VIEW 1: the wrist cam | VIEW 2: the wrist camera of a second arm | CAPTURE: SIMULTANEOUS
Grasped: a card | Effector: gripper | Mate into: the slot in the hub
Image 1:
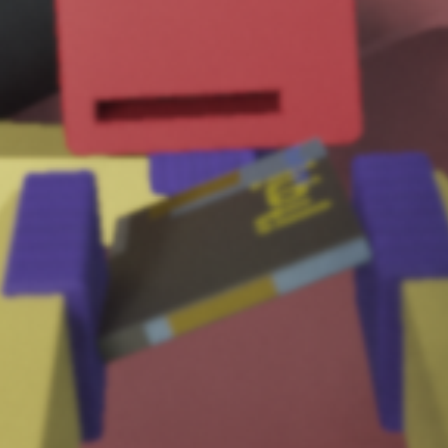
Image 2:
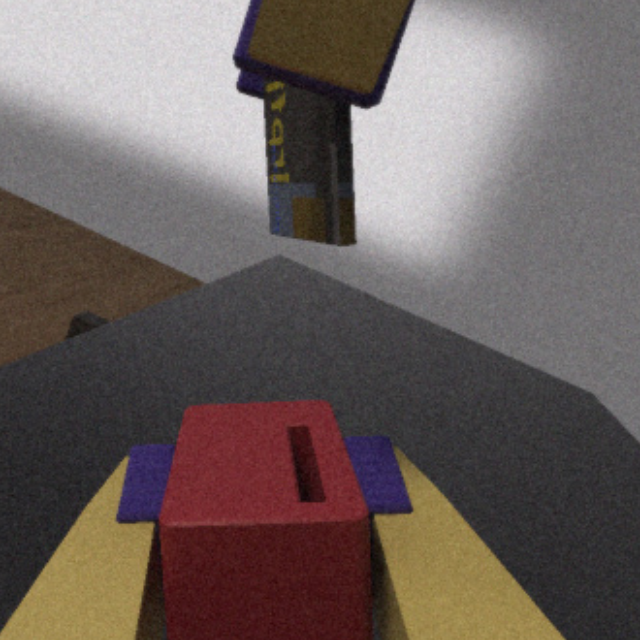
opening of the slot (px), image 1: (187, 107)
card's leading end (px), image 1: (220, 185)
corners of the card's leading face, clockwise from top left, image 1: (115, 216), (318, 135), (325, 153), (122, 234)
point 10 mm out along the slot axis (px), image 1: (186, 125)
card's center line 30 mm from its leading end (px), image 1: (233, 291)
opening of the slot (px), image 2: (304, 457)
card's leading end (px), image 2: (308, 239)
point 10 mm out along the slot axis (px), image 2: (301, 384)
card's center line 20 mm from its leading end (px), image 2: (301, 89)
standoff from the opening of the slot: 29 mm
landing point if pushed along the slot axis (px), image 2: (317, 445)
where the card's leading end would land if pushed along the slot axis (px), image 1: (216, 121)
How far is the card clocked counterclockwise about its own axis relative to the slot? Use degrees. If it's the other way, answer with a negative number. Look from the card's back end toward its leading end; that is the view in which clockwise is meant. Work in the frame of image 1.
18
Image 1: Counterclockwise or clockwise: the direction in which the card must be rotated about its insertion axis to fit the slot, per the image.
clockwise
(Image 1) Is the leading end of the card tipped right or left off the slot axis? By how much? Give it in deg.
left, 1 degree
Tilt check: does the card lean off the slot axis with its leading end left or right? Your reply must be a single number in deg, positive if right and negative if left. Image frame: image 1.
-1
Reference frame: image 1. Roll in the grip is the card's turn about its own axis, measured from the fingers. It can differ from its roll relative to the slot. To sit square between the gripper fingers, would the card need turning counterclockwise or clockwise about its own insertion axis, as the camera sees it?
Clockwise
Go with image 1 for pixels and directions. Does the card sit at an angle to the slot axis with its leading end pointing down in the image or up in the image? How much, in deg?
0 degrees
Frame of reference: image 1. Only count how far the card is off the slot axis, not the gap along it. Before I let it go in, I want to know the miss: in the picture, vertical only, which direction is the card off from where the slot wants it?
Down
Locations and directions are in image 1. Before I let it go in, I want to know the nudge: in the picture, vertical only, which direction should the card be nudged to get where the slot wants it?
Up
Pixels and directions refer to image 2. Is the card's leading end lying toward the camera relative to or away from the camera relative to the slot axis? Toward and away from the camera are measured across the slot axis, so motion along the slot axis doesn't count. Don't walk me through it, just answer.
away
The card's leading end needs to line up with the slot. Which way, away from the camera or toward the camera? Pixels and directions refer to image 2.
toward
